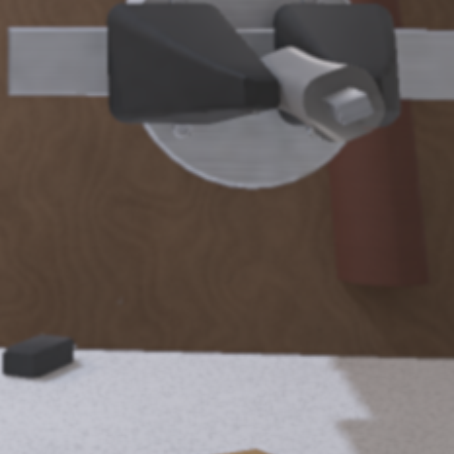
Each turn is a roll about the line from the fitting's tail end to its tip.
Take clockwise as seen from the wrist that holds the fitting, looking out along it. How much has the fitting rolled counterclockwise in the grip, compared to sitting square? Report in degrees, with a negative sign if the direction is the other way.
-22
